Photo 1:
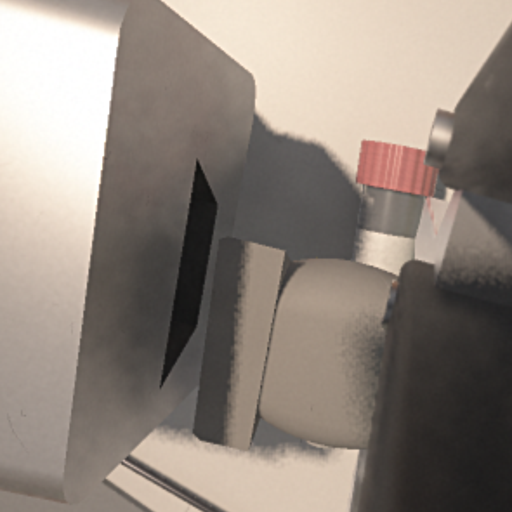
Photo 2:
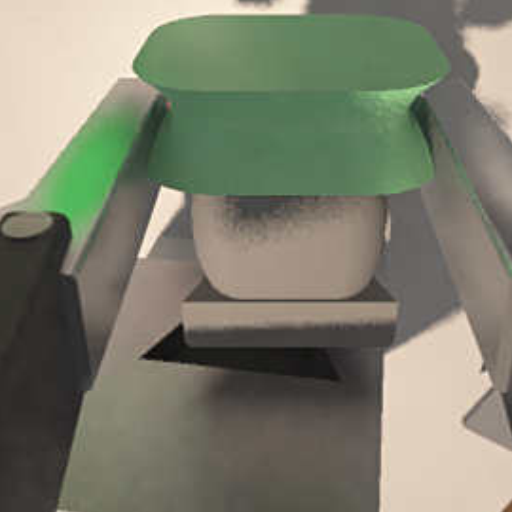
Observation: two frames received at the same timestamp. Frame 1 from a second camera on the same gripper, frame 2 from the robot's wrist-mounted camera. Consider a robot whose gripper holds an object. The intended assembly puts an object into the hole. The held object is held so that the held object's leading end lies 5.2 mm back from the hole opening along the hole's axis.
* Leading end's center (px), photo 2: (289, 318)
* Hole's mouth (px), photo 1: (193, 273)
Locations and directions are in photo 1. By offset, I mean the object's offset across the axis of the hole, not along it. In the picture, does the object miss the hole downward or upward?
It misses downward in the picture.
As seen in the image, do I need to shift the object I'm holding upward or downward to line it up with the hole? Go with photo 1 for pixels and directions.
upward
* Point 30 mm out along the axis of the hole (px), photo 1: (376, 319)
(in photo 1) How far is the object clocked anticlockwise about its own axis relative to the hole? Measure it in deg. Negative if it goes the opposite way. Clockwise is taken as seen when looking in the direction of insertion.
9
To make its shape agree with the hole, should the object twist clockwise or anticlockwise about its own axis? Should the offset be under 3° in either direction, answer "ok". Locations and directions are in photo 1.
Clockwise
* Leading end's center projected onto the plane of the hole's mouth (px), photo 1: (186, 318)
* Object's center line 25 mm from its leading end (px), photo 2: (289, 195)
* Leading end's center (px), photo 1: (218, 326)
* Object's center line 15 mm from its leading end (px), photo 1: (308, 348)
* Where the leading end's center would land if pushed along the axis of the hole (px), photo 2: (289, 341)
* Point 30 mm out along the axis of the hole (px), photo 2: (242, 194)
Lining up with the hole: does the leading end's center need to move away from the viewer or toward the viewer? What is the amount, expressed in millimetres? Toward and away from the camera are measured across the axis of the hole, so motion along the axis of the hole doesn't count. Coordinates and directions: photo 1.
2 mm toward
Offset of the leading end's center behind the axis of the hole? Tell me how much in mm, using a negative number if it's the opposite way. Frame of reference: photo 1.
2
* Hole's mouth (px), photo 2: (246, 339)
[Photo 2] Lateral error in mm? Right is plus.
8 mm
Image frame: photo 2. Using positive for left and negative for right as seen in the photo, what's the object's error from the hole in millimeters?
-8 mm
